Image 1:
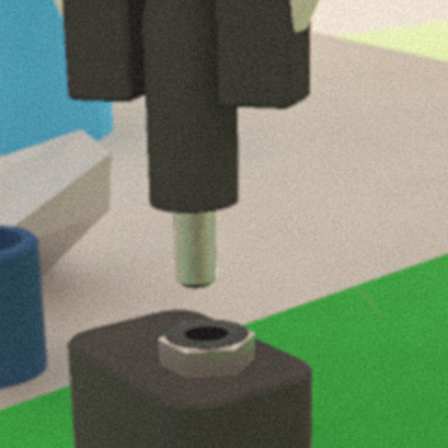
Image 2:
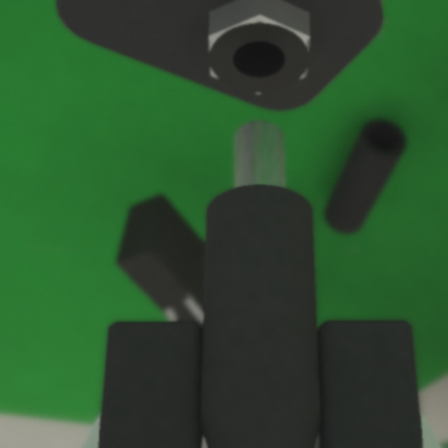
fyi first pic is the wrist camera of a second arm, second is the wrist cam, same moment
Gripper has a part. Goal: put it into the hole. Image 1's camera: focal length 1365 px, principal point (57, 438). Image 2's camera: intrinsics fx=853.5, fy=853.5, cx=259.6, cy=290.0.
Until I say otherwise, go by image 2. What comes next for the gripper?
Move the part 3 mm towards the camera. Then push it straight in.
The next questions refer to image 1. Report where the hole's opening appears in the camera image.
(206, 333)
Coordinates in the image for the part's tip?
(196, 283)
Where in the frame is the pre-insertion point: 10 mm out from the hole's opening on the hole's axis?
(204, 262)
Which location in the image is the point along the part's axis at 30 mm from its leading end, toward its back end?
(190, 48)
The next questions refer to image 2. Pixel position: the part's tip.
(259, 130)
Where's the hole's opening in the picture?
(259, 59)
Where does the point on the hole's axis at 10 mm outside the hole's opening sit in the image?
(259, 130)
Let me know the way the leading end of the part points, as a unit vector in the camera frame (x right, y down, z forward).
[0.00, -0.89, 0.45]
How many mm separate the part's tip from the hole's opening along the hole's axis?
8 mm
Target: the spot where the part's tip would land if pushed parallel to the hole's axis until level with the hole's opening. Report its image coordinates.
(258, 76)
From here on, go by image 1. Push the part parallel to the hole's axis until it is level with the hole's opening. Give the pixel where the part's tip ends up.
(197, 340)
